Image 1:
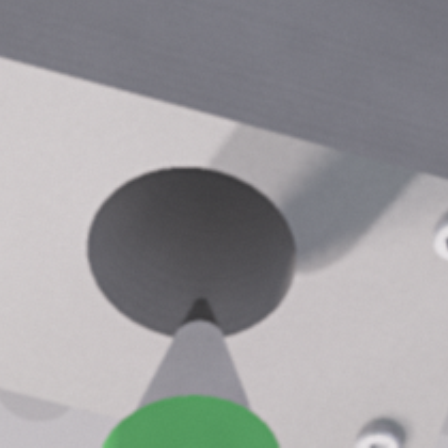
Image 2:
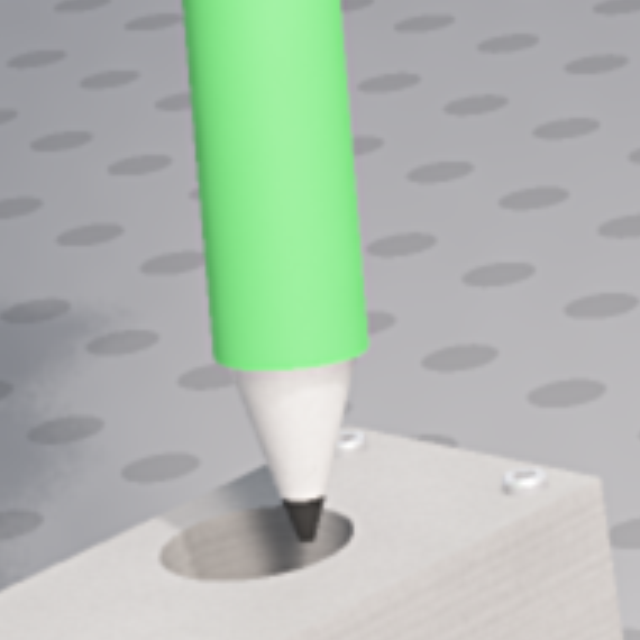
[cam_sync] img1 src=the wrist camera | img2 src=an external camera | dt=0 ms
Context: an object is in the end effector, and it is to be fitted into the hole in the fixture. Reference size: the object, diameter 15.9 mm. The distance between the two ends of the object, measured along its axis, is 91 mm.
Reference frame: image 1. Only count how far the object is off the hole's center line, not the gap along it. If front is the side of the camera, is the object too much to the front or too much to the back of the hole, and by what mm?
Too much to the back, 5.3 mm.
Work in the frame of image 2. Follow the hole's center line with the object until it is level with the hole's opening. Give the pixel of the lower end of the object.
(307, 543)
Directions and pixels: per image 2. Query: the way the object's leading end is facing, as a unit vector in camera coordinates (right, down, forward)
[0.09, 0.99, 0.15]
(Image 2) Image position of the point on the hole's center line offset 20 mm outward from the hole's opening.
(227, 360)
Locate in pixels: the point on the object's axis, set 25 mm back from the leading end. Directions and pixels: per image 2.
(287, 303)
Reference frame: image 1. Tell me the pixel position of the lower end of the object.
(201, 304)
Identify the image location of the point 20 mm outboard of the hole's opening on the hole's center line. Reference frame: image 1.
(153, 411)
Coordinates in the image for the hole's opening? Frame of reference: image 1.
(191, 255)
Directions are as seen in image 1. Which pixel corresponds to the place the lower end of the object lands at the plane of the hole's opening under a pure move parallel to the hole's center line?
(201, 302)
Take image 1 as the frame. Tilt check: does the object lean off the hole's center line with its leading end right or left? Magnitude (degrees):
6 deg left
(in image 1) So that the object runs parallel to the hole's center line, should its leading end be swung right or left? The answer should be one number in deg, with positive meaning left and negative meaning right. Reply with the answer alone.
-6
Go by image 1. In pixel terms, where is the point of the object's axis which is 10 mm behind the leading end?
(196, 380)
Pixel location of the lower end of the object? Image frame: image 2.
(307, 540)
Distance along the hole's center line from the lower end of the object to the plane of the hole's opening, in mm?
0.2 mm
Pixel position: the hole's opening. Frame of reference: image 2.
(256, 542)
